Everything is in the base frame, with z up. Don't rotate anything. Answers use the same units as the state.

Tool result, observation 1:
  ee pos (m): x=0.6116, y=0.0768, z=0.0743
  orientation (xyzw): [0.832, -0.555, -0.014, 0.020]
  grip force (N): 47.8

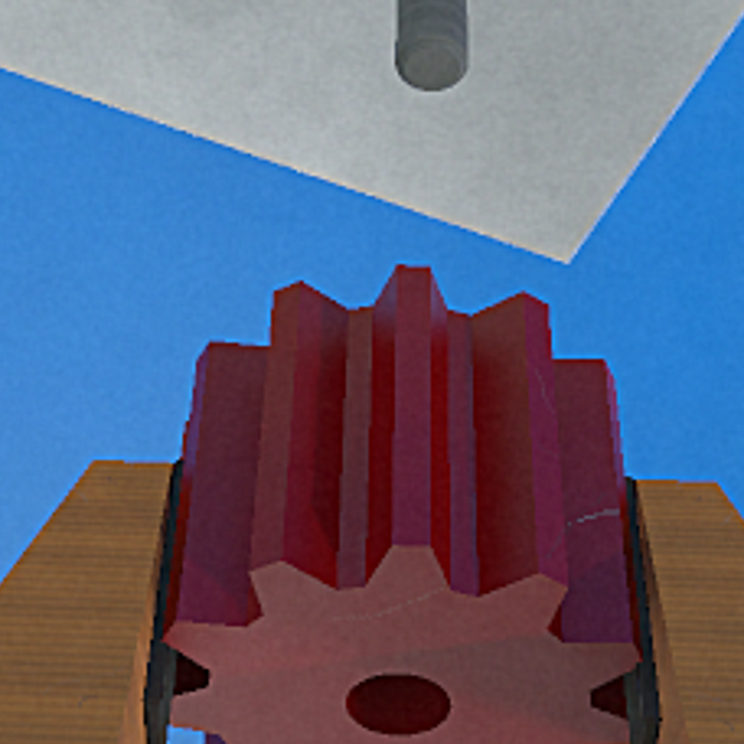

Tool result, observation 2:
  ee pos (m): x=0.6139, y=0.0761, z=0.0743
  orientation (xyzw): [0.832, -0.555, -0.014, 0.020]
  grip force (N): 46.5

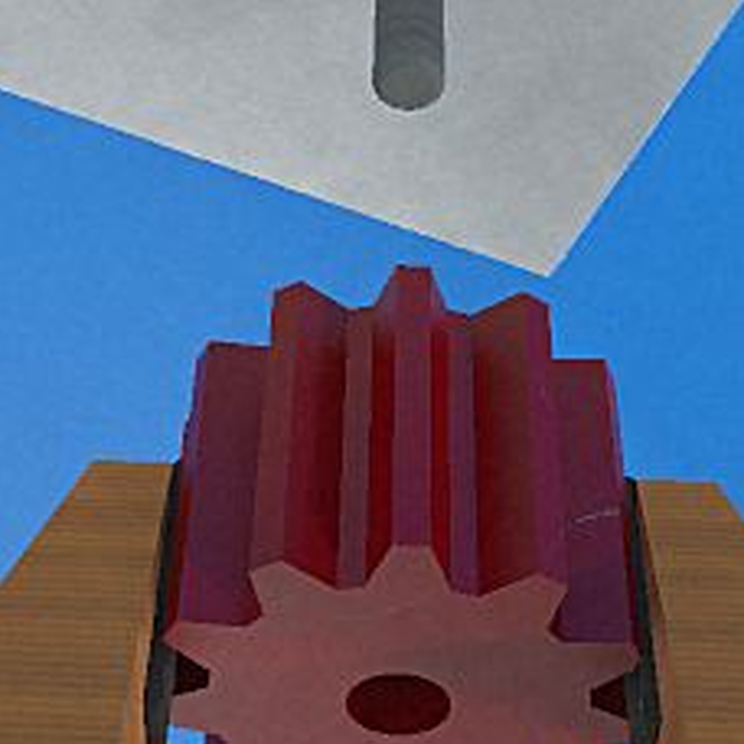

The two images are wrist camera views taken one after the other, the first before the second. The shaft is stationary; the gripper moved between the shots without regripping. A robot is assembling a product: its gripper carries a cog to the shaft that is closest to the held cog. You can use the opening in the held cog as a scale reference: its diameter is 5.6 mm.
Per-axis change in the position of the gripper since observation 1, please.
x=0.0023, y=-0.0007, z=0.0000
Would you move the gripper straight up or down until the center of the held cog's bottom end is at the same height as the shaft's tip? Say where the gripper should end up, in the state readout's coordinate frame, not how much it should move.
x=0.6139, y=0.0761, z=0.0453
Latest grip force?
46.5 N
